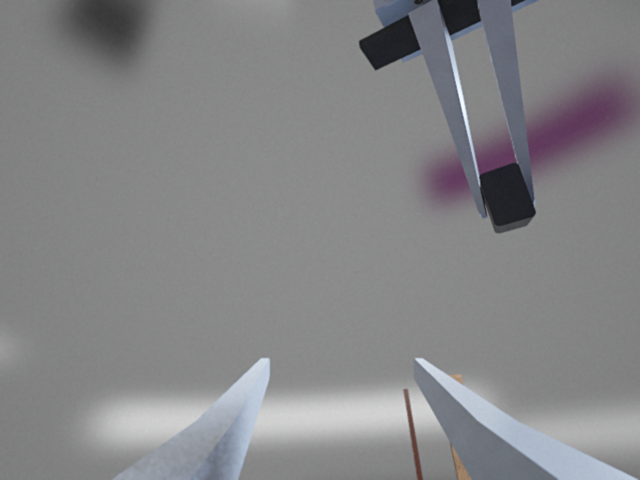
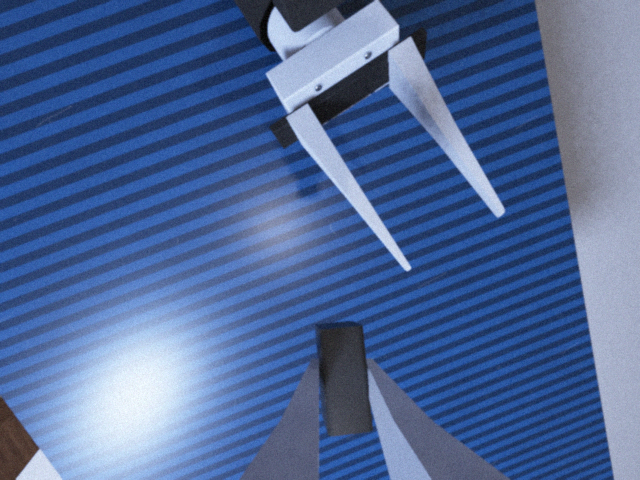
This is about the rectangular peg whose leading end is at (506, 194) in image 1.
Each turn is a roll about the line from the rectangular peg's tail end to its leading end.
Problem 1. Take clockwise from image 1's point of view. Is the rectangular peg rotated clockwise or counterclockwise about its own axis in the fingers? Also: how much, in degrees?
counterclockwise, 5 deg

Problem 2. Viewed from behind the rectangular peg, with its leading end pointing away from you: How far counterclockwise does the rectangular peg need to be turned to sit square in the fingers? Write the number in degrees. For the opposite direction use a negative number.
5
